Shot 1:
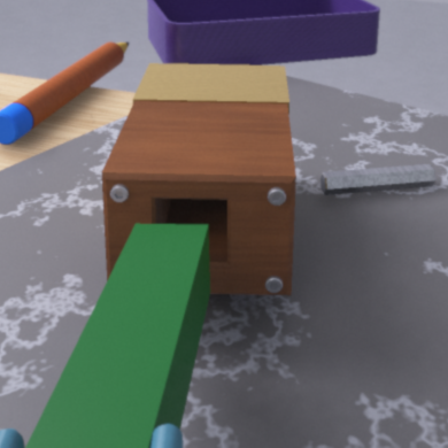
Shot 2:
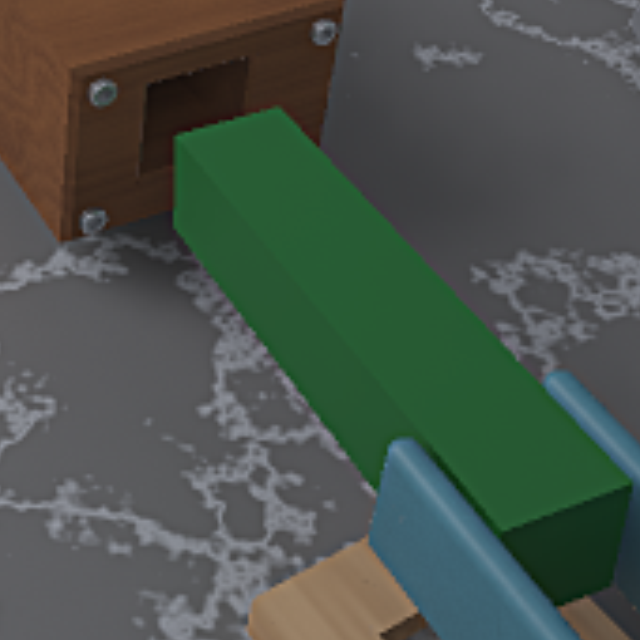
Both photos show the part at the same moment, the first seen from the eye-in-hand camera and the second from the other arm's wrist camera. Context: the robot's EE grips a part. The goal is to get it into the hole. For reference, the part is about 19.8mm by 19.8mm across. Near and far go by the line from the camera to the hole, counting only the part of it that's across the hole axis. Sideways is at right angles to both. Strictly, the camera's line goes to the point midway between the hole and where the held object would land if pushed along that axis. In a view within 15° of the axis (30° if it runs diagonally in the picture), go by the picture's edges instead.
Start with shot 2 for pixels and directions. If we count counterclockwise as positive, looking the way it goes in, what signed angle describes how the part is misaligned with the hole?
2.2°
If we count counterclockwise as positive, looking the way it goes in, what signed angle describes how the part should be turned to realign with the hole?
-2.2°
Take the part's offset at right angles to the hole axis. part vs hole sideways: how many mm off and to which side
1.7 mm, left
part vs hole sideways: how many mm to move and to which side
1.7 mm, right
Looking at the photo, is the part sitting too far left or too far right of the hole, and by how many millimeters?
Too far left, 1.7 mm
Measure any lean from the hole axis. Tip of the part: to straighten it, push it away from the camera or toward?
Toward
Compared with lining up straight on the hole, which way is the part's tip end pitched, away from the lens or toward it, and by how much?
Away from the lens, 5.7°
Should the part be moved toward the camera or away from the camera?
away from the camera
